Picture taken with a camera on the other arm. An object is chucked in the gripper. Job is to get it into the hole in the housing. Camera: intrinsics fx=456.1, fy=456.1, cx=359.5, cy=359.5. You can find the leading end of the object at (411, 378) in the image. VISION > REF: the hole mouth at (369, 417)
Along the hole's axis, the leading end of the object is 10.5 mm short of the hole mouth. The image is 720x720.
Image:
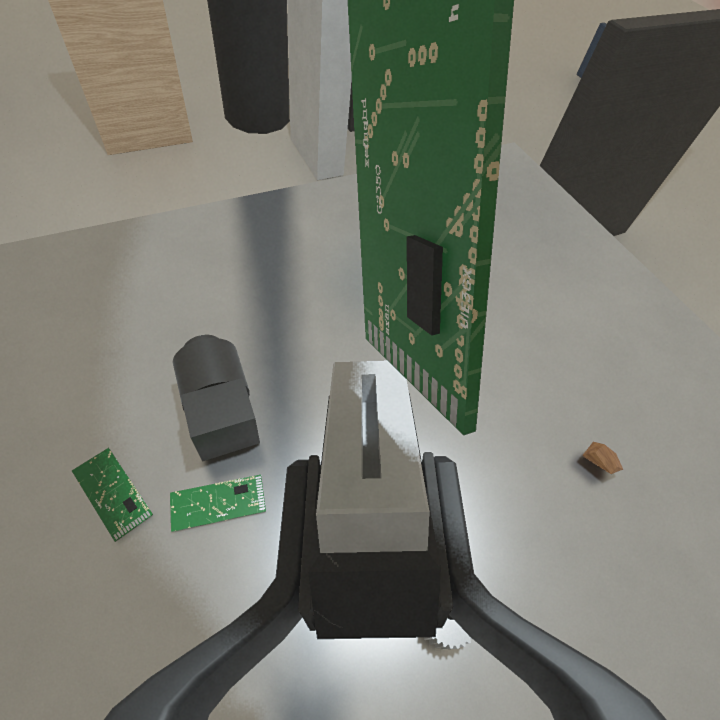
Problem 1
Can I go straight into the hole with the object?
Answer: Not yet. Turn the object 23° clockwise, as seen from its rear end. Shift the object 6 mm left and 6 mm farther from the camera. Then slide it straight in.
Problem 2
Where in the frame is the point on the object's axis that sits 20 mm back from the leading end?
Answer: (411, 221)
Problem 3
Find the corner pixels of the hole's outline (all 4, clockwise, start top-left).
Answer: (361, 374), (375, 374), (381, 478), (361, 478)
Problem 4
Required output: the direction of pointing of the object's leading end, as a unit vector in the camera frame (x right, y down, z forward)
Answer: [0.05, 0.87, 0.49]
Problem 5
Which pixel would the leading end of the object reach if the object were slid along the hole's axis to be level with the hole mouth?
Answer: (409, 442)
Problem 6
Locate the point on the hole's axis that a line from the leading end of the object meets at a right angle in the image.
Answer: (368, 356)
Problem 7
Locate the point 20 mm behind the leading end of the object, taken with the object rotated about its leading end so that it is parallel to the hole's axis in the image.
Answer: (414, 220)
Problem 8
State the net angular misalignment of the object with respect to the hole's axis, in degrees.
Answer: 2
